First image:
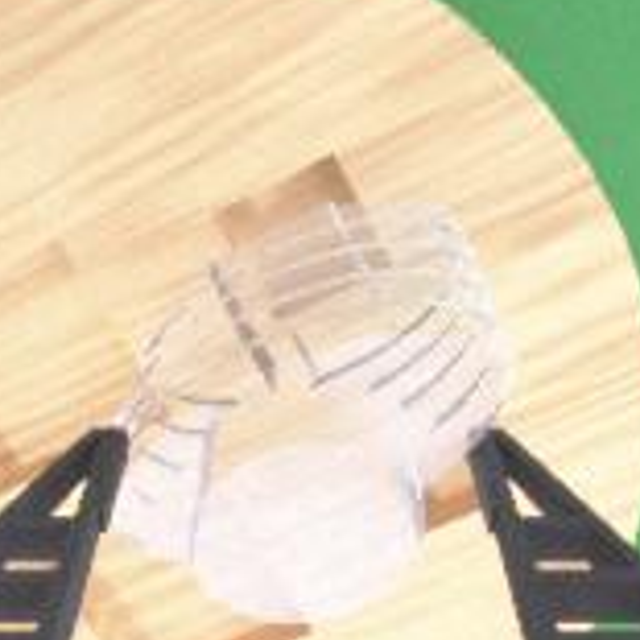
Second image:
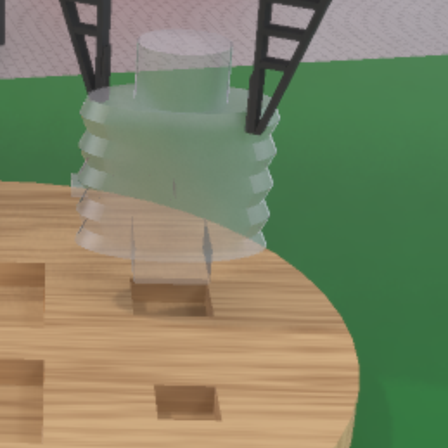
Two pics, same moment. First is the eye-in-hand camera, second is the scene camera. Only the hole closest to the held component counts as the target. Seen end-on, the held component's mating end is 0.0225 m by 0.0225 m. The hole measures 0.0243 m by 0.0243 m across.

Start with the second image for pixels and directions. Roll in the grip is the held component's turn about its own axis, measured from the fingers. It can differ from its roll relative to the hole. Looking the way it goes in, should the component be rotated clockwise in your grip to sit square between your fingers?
Yes

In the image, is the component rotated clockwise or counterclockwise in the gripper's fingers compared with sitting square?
counterclockwise

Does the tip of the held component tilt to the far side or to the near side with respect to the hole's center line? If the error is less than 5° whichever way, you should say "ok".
ok

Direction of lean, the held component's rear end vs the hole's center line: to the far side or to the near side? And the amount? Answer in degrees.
0°

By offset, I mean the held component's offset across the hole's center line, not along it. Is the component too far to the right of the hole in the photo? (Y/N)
N

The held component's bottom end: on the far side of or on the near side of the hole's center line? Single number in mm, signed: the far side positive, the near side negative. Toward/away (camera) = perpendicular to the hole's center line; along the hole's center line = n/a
-2.8

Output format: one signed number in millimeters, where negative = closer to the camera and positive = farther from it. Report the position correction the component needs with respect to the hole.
2.8
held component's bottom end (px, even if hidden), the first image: (302, 281)
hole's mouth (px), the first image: (303, 240)
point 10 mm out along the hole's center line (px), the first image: (303, 261)
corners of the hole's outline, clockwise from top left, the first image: (210, 212), (333, 152), (393, 266), (275, 322)
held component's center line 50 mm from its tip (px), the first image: (304, 436)
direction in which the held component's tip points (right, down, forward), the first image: [0.00, -0.38, 0.92]
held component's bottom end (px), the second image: (168, 267)
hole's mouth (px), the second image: (171, 296)
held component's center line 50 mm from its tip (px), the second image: (180, 112)
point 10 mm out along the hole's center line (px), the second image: (173, 267)
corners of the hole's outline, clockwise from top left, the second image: (129, 277), (206, 279), (214, 317), (133, 315)
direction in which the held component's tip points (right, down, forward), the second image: [-0.03, 0.89, 0.46]
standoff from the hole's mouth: 11.5 mm
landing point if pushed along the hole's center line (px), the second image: (166, 300)
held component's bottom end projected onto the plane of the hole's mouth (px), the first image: (301, 256)
